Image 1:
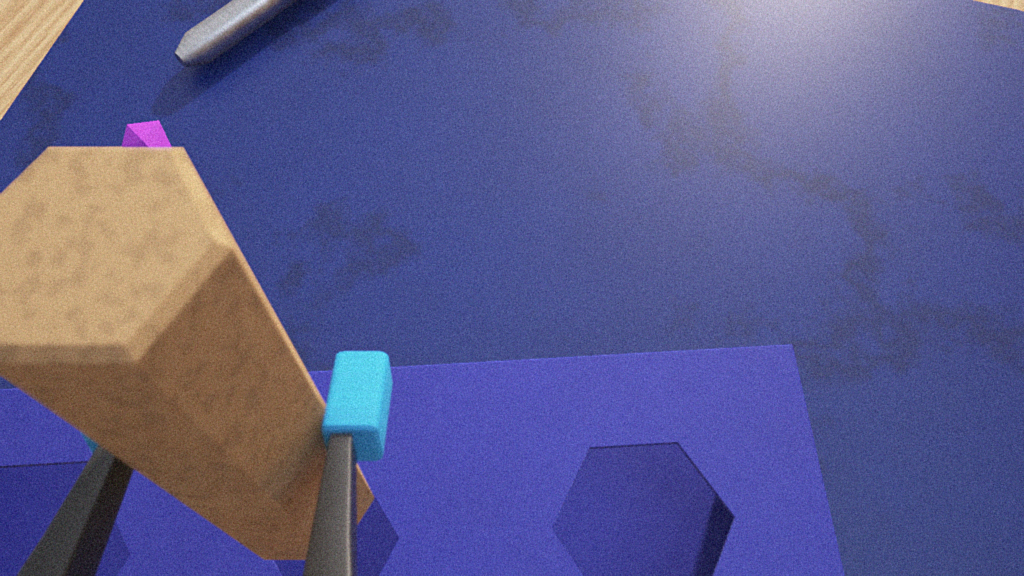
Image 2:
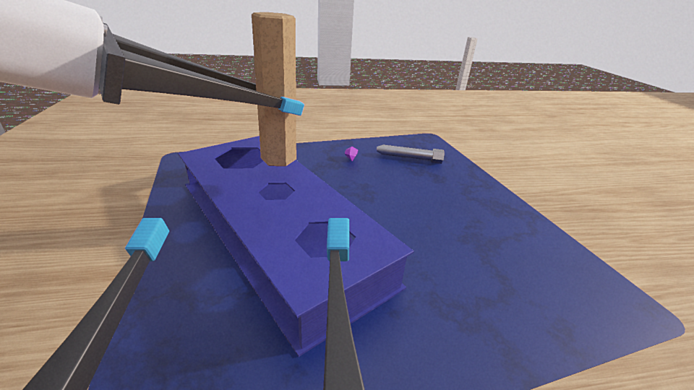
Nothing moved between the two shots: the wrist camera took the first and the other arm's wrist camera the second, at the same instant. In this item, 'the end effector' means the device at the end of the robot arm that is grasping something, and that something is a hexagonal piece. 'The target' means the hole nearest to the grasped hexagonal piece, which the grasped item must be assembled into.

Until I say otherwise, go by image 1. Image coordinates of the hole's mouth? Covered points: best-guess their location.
[332, 542]
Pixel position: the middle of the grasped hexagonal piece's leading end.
[307, 499]
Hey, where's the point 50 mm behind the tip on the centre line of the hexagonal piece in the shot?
[233, 414]
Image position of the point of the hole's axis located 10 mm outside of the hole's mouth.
[323, 533]
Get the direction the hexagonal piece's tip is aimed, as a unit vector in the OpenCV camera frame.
[0.00, 0.46, 0.89]
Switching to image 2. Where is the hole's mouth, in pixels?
[276, 190]
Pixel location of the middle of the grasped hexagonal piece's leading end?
[278, 160]
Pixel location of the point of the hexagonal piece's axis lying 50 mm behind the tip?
[276, 93]
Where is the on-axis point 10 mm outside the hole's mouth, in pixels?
[275, 180]
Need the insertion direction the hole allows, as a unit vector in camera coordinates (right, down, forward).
[-0.06, 0.84, 0.53]
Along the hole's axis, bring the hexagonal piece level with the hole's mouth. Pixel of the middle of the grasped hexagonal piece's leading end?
[280, 189]
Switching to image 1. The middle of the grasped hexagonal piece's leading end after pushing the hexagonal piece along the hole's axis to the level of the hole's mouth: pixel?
[332, 525]
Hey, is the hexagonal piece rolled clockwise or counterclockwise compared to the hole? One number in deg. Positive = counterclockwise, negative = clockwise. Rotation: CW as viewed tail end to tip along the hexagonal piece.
-3
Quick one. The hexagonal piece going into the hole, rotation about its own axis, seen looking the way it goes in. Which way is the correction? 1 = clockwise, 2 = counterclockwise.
2
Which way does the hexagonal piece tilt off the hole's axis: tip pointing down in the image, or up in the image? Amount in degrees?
down, 1 degree
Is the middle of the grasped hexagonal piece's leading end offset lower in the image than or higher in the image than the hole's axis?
higher
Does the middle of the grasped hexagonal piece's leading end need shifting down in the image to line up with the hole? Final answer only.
yes
